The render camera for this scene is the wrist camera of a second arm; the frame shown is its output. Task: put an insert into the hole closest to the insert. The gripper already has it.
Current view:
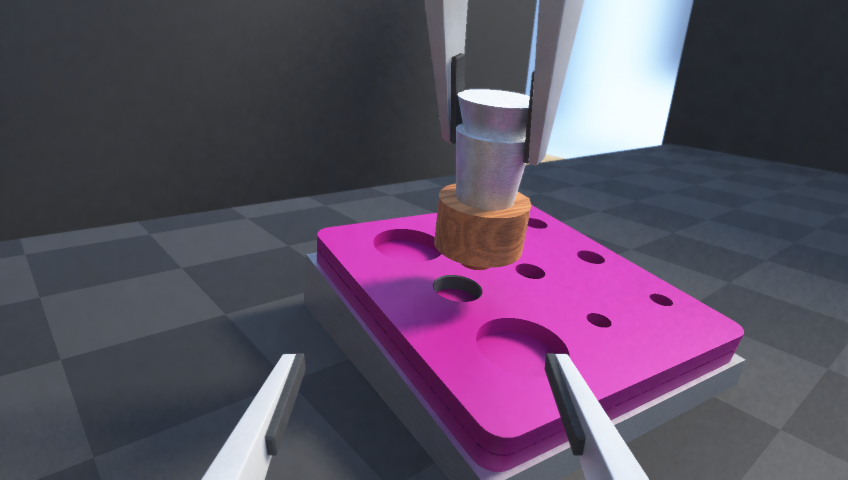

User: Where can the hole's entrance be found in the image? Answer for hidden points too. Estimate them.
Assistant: (457, 287)

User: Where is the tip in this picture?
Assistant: (475, 261)

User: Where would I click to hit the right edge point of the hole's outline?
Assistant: (481, 292)

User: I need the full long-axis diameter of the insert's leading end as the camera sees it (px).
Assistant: 33

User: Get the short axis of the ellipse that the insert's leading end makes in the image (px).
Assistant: 16

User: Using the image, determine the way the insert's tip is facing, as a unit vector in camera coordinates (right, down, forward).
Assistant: [-0.08, 0.88, 0.46]

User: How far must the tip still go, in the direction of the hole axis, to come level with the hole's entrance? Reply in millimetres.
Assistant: 11.8 mm

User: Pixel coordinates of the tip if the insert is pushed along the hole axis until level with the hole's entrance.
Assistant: (469, 291)

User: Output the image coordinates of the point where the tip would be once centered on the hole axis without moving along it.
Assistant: (462, 258)

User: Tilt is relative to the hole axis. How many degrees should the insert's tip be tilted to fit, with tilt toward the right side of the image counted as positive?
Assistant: -2°

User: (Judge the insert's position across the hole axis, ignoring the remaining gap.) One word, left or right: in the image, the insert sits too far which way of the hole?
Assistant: right

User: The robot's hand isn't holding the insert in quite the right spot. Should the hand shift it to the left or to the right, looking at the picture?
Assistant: It should shift it to the left.
